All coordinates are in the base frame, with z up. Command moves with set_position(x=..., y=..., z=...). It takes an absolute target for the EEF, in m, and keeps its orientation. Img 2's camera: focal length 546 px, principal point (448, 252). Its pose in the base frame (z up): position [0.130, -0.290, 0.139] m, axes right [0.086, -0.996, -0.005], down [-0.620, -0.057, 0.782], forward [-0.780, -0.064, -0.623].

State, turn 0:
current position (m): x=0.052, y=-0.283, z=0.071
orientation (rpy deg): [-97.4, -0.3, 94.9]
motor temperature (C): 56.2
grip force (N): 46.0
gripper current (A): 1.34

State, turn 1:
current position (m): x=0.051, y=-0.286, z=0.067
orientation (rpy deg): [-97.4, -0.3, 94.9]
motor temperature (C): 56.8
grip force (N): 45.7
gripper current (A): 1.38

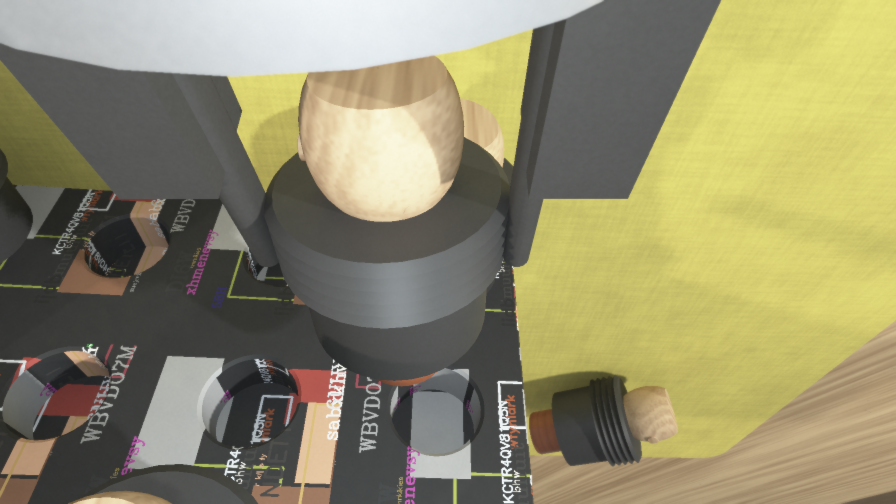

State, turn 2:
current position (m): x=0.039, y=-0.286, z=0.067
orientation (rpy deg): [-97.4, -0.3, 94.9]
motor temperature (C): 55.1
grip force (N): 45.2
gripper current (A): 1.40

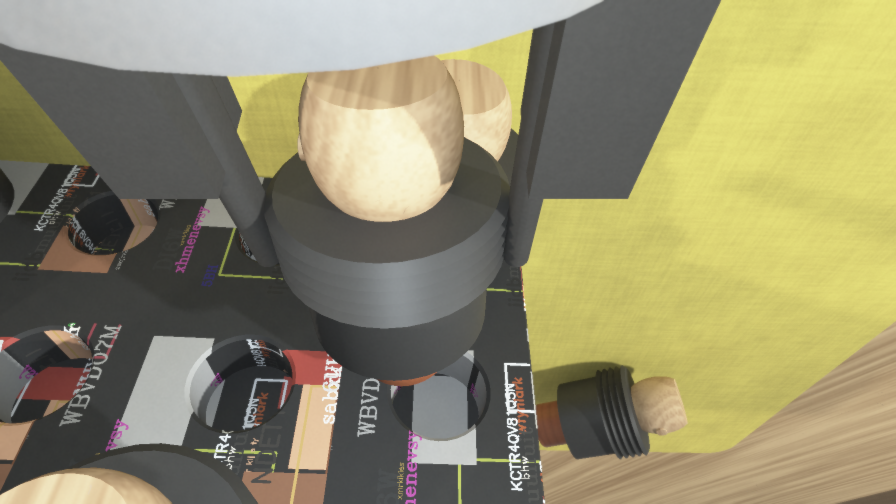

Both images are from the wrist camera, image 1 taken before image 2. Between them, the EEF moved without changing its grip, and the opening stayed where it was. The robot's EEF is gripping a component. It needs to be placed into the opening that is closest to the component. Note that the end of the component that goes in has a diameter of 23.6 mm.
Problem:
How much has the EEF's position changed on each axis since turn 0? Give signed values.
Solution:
x=-0.013, y=-0.003, z=-0.004
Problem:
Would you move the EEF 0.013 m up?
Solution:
set_position(x=0.039, y=-0.286, z=0.080)
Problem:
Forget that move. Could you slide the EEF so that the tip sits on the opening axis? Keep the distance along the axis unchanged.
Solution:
set_position(x=0.039, y=-0.296, z=0.073)
